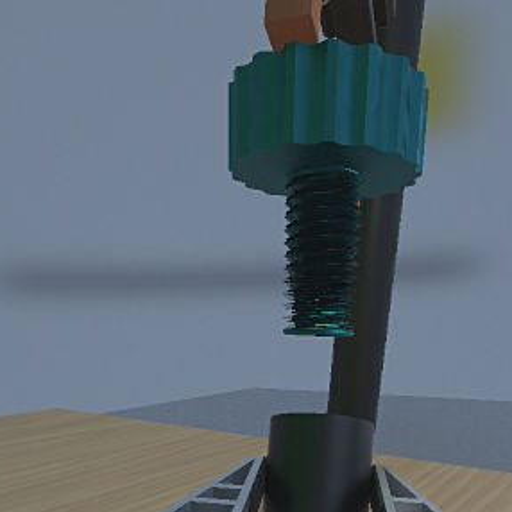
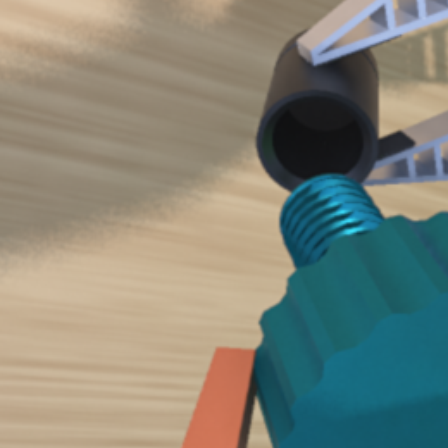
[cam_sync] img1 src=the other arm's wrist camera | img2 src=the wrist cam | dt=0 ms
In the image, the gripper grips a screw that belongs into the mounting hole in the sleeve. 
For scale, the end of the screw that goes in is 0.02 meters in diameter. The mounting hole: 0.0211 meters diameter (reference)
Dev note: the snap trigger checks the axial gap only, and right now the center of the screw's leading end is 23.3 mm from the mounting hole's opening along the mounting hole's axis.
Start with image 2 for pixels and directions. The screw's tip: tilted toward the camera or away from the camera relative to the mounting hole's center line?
Away

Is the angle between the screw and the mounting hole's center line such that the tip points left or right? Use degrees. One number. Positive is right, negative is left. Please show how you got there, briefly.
Tip at (324,215)
50 mm back along its center line: (422,386)
If it were straight, that would be at (303,407)
The difference has a component of 115.3 px right
At about 6.65 px/mm, that's 115.3 / 6.65 = 17.3 mm
Its tail end leans asin(17.3 / 50) = 20° that way, so its tip points left
=> -20

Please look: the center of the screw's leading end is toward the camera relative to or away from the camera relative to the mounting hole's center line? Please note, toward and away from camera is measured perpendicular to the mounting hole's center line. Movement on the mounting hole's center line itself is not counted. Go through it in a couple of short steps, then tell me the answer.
Image 2: tip at (324,215), mounting hole at (317,147)
Image 1: tip at (317,335), mounting hole at (321,422)
Let g be the gap along the axis, d the offset away from image 2's camera, and s the offset to the right in image 2
s ≈ 3.3 mm
In image 2 it looks 13.1 mm out along the axis: 0.5 g + 0.87 d - 0.02 s = 13.1
In image 1 it looks 23.4 mm out along the axis: 0.99 g - 0.05 d + 0.15 s = 23.4
Solving: g = 23.2 mm, d = 1.8 mm
=> Away

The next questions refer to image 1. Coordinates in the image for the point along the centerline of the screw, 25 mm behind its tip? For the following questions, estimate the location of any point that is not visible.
(321,236)

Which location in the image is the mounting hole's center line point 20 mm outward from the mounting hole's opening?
(326,350)

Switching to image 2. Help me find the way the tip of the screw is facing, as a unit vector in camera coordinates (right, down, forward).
[-0.30, -0.60, 0.74]

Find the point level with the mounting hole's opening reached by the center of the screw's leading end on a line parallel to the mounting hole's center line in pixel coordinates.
(330,156)

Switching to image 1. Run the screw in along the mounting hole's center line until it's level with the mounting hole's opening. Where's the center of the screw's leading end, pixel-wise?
(311,420)

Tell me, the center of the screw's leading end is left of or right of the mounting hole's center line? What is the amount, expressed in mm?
Left, 2.7 mm

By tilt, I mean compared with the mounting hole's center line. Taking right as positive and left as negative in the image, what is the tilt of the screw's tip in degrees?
2°

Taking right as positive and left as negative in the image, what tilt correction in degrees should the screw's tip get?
-2°
